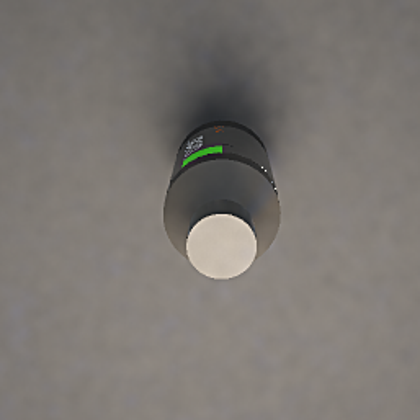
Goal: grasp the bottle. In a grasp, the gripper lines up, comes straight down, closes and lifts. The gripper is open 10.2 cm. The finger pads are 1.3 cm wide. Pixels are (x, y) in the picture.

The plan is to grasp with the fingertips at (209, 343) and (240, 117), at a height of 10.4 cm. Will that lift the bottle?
Yes.
